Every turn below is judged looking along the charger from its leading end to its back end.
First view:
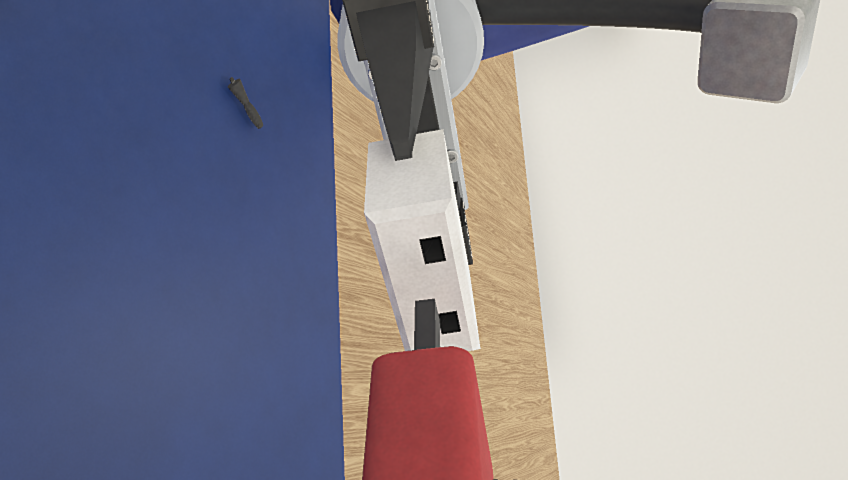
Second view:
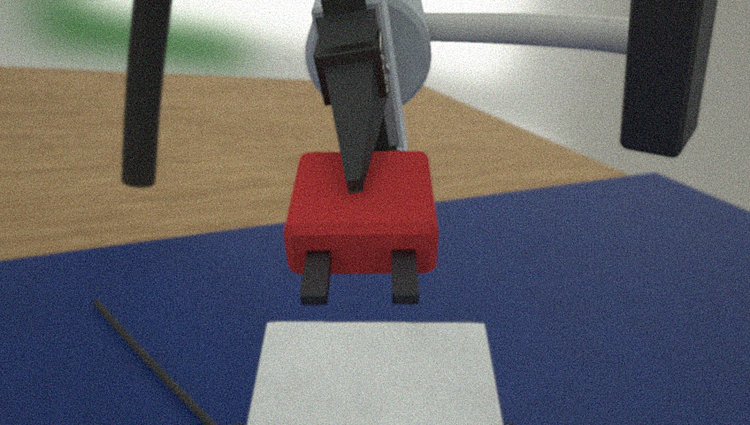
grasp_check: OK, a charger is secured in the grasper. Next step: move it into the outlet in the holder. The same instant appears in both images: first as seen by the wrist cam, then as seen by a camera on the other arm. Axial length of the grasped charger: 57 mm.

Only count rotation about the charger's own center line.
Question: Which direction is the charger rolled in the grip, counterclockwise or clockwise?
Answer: clockwise

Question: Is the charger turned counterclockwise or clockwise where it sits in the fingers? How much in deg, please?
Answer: clockwise, 8.2°

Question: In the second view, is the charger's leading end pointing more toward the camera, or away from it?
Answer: toward
